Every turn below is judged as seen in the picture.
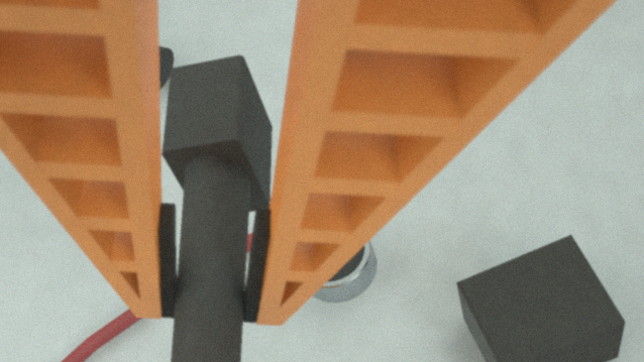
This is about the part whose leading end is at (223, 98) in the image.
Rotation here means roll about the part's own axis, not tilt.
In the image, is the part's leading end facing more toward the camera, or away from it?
away
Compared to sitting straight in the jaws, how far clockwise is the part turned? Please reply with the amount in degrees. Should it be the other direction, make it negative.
-20
